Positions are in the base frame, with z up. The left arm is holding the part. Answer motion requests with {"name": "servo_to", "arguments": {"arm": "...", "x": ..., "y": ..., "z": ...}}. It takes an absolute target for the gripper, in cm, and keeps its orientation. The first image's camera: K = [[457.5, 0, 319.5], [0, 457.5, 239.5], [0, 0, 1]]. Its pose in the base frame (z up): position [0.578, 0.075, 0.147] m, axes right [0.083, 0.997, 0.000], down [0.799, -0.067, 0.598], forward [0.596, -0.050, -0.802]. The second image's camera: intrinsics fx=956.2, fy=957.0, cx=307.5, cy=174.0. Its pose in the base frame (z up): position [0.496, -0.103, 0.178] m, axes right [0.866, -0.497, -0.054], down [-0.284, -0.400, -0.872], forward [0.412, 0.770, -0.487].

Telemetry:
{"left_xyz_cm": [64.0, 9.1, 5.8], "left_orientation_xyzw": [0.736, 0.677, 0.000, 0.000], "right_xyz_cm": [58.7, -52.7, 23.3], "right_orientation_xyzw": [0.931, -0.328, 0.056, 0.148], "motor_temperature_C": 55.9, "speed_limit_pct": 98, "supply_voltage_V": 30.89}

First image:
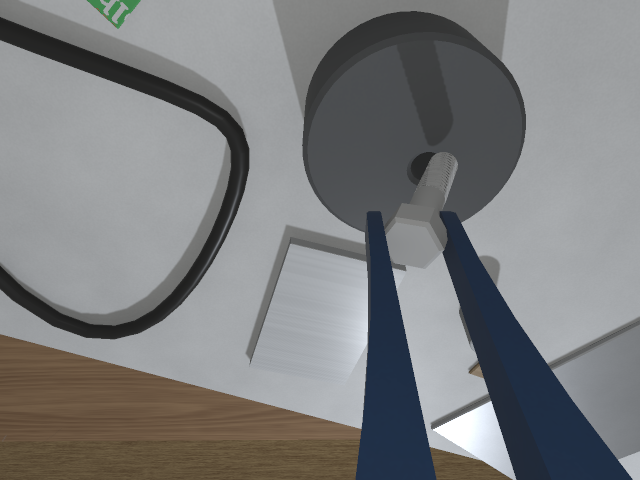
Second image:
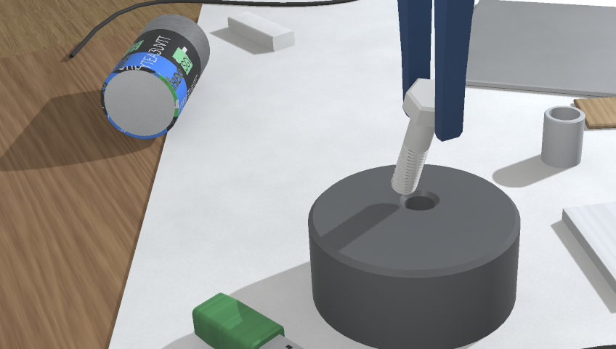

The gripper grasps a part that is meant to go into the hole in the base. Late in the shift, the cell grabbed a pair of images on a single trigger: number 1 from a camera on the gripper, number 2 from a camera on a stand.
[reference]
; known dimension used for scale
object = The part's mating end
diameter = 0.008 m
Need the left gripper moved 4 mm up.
{"name": "servo_to", "arguments": {"arm": "left", "x": 64.0, "y": 9.1, "z": 6.2}}

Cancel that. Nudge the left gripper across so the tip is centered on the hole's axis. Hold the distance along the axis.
{"name": "servo_to", "arguments": {"arm": "left", "x": 64.4, "y": 8.8, "z": 5.8}}
